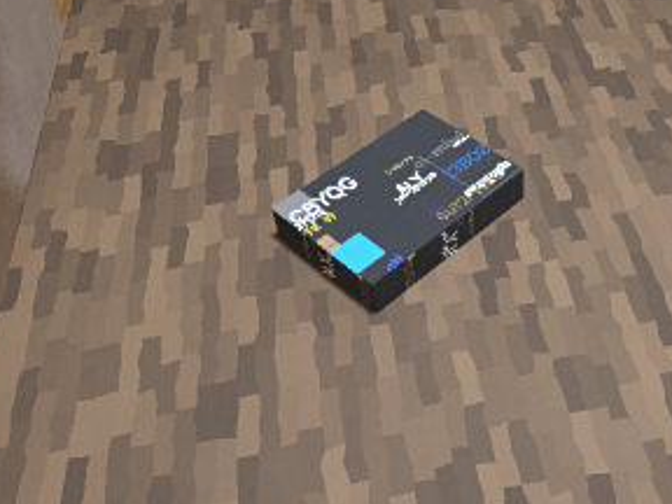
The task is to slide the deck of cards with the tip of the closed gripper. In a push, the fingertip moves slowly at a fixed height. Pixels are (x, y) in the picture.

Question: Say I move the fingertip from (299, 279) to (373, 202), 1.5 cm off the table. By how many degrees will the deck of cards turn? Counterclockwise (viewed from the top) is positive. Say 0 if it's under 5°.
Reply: -17
